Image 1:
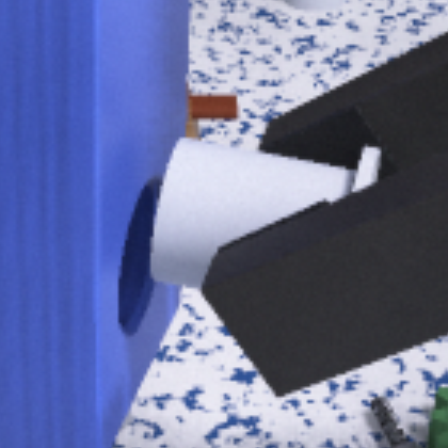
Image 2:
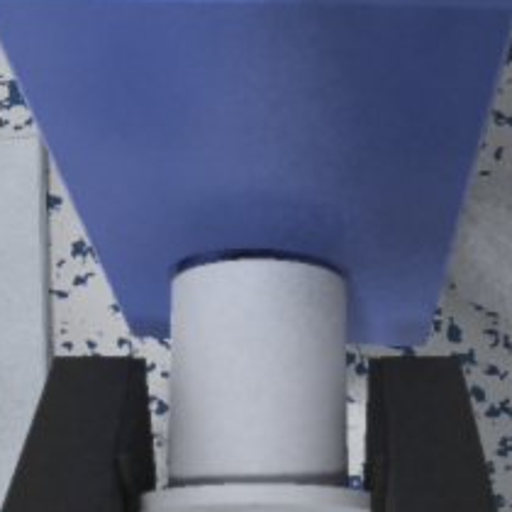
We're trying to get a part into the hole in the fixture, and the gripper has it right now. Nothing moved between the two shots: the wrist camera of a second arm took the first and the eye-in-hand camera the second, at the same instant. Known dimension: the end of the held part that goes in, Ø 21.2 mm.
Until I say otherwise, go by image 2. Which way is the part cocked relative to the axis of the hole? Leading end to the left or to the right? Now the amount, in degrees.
left, 3°
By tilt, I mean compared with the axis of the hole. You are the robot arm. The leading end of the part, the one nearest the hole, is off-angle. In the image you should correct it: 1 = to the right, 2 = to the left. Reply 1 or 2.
1
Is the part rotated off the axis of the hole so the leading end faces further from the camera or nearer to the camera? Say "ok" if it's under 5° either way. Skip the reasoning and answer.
ok
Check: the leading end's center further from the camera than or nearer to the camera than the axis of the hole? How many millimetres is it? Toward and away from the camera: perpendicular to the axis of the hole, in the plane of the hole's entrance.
nearer, 9 mm
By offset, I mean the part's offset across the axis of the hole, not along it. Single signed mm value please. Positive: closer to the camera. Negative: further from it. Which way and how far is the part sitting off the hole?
9
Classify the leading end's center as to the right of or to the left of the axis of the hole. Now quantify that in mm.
0 mm
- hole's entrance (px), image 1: (142, 257)
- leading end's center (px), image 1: (169, 208)
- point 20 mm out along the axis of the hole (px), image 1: (274, 280)
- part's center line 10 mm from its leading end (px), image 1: (236, 222)
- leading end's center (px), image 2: (258, 287)
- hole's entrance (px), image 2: (258, 283)
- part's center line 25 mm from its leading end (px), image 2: (258, 491)
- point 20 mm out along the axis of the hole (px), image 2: (250, 432)
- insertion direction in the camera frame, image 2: [0.04, -0.95, 0.31]
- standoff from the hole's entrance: 4 mm
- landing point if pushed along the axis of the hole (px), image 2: (260, 258)
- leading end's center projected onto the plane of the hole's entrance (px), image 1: (144, 204)
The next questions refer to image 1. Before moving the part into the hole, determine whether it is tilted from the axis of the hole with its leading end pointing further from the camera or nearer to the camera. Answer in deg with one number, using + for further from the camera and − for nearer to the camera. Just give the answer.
-4
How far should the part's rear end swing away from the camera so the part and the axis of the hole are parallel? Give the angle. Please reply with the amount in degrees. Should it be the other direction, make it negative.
-4
